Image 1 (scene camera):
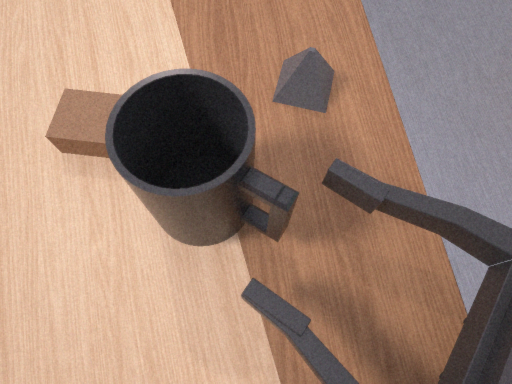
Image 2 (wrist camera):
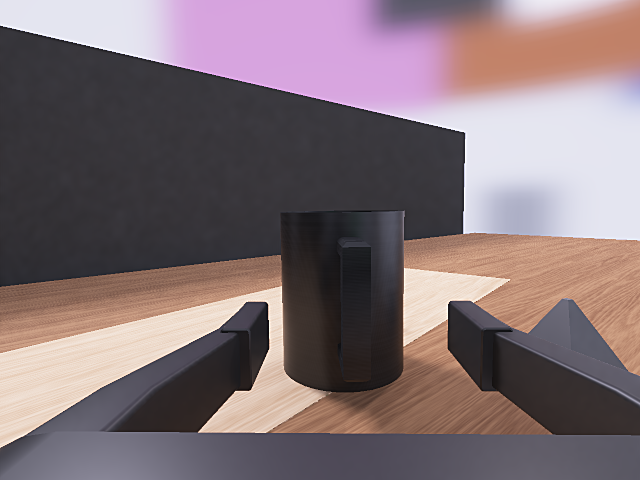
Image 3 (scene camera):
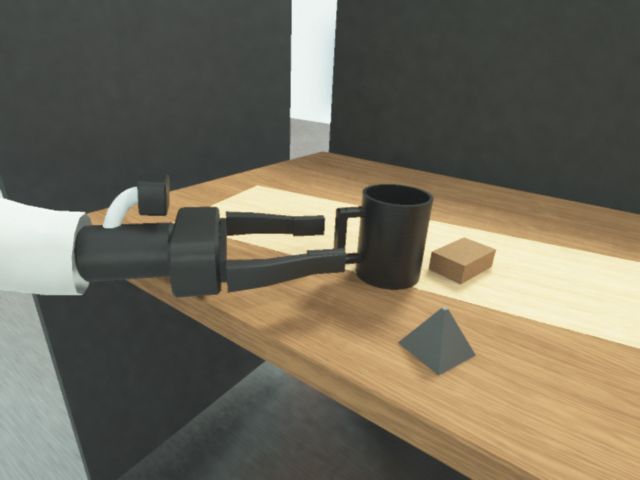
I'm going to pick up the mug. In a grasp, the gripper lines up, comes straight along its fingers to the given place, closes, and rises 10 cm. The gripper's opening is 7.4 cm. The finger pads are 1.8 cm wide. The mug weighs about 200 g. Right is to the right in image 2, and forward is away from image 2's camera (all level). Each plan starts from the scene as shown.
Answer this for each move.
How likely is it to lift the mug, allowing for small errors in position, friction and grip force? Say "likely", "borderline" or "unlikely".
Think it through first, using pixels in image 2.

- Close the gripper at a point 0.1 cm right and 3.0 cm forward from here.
Open fingertips: [279, 306] and [428, 306]
Their height above the table: 4.5 cm
Way in: clear.
The fingers overlap it by 2.8 cm from their tips.
Width at the pads: 1.2 cm
Once gripped, the pads press on it head-on.
Weight: about 200 g
Center of mass: [343, 301]
The pads can hold that.
Answer: likely

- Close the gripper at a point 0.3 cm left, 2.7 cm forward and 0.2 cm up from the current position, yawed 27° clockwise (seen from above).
Open fingertips: [282, 296] and [421, 314]
Their height above the table: 4.6 cm
Way in: clear.
The fingers overlap it by 2.3 cm from their tips.
Width at the pads: 1.3 cm
Once gripped, the pads press on it head-on.
Weight: about 200 g
Center of mass: [343, 301]
The pads can hold that.
Answer: likely

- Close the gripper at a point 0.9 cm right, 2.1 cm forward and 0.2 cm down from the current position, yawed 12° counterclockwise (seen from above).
Open fingertips: [294, 320] and [444, 310]
Their height above the table: 4.3 cm
Way in: clear.
The fingers overlap it by 1.7 cm from their tips.
Width at the pads: 1.1 cm
Once gripped, the pads press on it head-on.
Weight: about 200 g
Center of mass: [343, 301]
The pads can hold that.
Answer: likely
